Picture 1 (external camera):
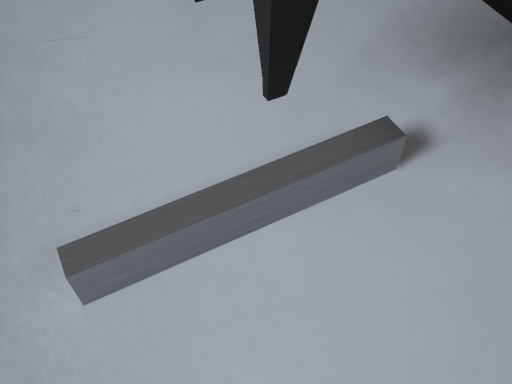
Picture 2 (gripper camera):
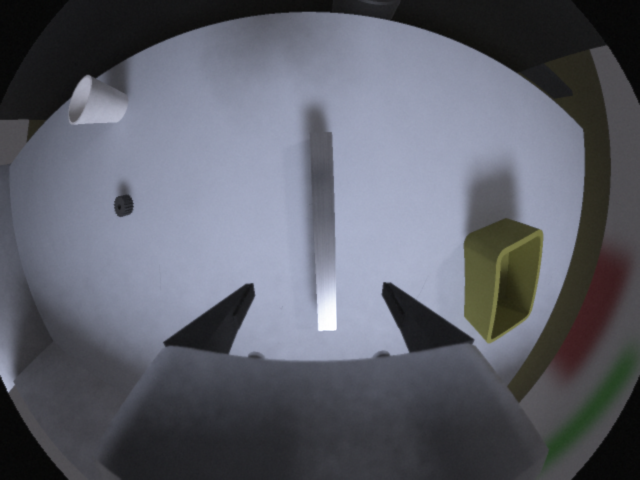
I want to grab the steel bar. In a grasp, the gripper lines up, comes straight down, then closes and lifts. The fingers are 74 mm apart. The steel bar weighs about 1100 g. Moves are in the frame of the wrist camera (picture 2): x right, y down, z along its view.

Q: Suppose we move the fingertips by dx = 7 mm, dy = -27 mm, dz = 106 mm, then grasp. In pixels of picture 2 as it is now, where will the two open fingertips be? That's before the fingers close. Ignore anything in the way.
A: (290, 241) and (360, 241)

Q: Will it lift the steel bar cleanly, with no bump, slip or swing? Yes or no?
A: Yes

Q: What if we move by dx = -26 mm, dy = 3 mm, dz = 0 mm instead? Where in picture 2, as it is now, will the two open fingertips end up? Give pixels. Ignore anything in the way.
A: (215, 291) and (338, 294)

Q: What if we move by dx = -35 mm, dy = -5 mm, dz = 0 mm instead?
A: (202, 278) and (322, 281)
